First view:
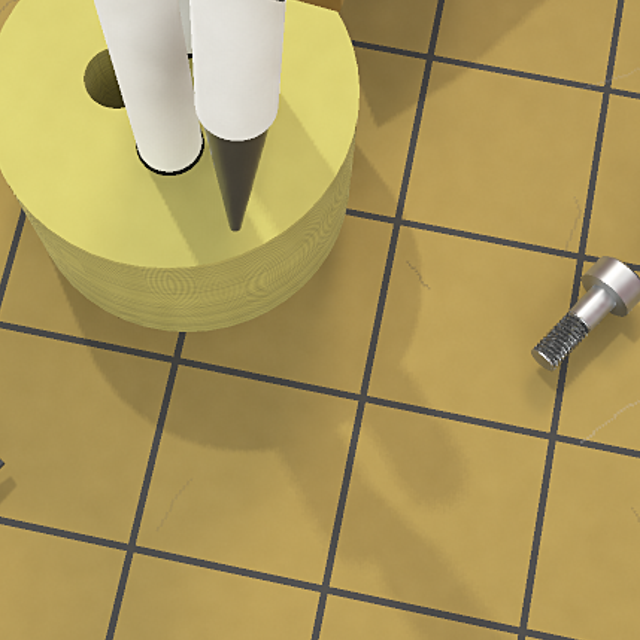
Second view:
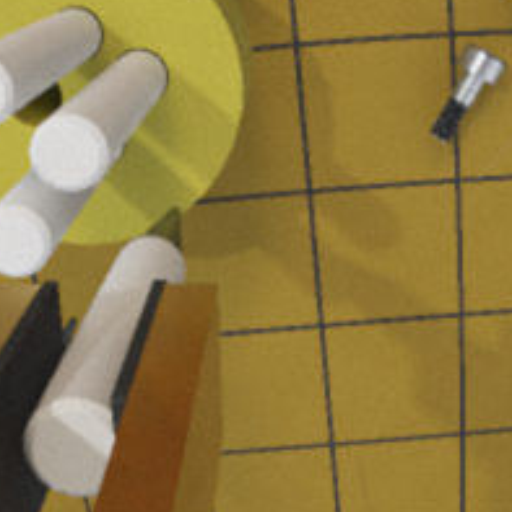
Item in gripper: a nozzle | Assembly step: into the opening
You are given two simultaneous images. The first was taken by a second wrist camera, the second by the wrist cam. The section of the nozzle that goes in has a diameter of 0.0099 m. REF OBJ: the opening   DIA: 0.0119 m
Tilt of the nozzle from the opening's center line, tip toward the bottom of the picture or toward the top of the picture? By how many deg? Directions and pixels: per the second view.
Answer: Down, 4°

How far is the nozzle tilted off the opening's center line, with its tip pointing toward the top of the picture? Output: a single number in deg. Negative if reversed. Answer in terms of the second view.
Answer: -4

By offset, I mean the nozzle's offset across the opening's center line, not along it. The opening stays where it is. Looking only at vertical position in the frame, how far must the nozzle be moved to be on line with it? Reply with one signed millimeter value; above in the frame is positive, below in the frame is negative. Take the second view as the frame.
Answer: +23.0 mm

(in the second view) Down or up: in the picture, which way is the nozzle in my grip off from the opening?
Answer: down
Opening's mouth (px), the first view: [117, 77]
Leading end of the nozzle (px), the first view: [235, 226]
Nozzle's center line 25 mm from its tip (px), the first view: [236, 157]
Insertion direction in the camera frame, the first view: [0.01, 0.27, 0.96]
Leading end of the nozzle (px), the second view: [175, 210]
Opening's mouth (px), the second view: [34, 98]
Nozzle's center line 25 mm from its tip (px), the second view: [161, 243]
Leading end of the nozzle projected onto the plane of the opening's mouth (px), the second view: [180, 200]
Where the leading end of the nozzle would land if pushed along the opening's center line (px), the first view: [237, 240]
